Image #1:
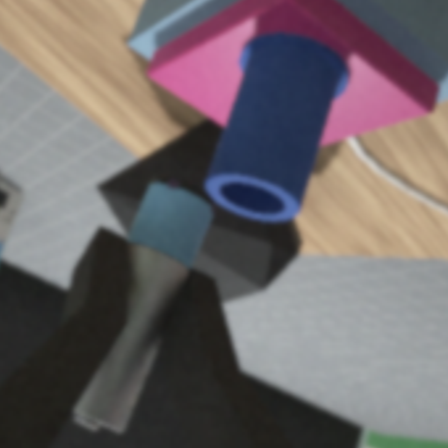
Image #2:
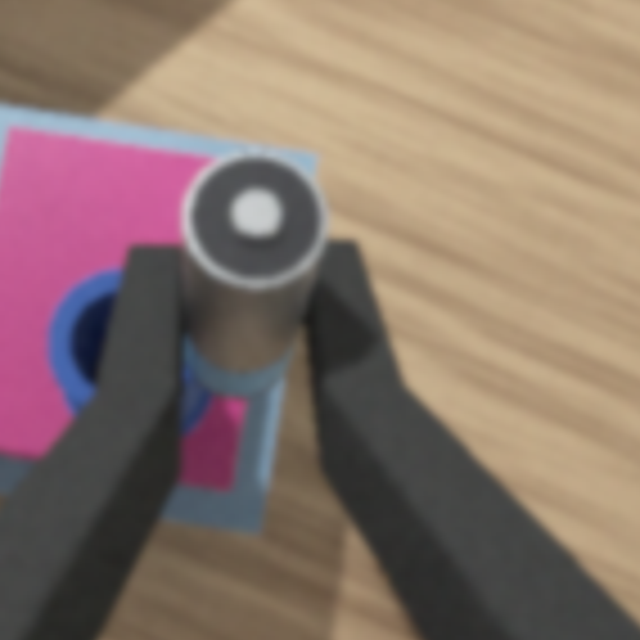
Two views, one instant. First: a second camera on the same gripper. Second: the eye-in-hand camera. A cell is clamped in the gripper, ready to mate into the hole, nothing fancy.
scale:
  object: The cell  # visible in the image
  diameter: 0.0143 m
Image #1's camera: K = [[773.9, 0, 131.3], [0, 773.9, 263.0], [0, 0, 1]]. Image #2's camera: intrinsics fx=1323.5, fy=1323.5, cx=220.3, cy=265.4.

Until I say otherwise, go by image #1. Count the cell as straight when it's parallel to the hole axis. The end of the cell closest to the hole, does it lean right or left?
It leans right.
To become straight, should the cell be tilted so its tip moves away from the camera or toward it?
It should be tilted so its tip moves away from the camera.
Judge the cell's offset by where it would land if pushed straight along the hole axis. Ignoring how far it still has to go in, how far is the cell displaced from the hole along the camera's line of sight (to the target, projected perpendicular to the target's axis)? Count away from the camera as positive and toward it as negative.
-7.5 mm
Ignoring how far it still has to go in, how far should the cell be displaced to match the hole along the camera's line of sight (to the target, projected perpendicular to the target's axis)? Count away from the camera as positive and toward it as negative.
+7.5 mm
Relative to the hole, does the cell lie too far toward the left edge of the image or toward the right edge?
It lies too far toward the left edge.
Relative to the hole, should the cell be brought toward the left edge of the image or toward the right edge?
It should be brought toward the right edge.
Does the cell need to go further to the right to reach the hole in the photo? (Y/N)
Y
